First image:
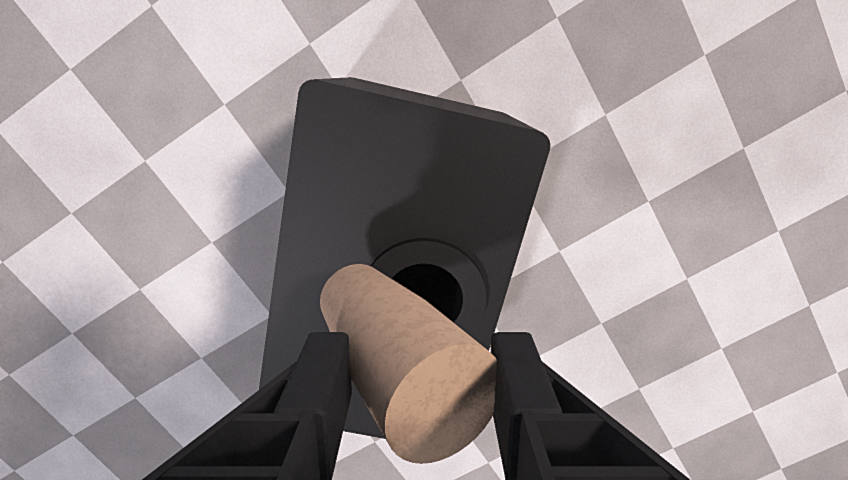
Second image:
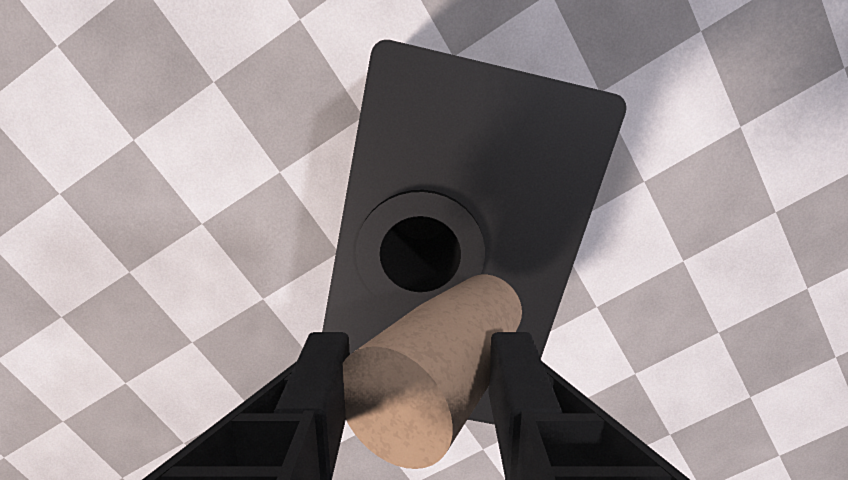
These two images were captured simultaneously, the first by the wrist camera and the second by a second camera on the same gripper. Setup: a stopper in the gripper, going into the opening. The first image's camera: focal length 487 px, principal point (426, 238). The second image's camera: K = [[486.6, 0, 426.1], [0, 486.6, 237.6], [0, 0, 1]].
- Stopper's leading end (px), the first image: (354, 296)
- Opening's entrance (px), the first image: (423, 300)
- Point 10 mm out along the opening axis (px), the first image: (423, 317)
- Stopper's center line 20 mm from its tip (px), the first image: (386, 334)
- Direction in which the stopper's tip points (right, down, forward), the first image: [-0.47, -0.31, 0.83]
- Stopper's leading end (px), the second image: (488, 307)
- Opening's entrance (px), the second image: (420, 255)
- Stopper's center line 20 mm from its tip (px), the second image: (454, 342)
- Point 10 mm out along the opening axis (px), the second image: (419, 269)
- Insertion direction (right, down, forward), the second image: [0.00, -0.32, 0.95]
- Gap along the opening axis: 14.8 mm
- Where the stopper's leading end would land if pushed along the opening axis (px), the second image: (482, 282)
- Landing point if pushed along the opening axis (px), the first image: (361, 273)

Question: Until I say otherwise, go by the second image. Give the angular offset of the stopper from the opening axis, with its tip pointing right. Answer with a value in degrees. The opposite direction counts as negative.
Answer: 28

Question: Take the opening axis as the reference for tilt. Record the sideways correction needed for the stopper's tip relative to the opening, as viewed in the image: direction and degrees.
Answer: Left, 28°

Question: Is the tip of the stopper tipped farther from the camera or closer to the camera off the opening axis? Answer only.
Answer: Farther

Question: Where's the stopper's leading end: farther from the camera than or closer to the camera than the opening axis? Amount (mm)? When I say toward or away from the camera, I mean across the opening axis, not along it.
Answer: 10.5 mm farther

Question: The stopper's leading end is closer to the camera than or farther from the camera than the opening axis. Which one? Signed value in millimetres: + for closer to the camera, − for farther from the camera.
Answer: -10.5

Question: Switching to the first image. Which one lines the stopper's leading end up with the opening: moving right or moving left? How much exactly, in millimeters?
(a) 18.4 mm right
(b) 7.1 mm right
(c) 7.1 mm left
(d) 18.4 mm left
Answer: a

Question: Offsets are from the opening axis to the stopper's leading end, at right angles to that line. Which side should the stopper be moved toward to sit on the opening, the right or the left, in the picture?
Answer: right
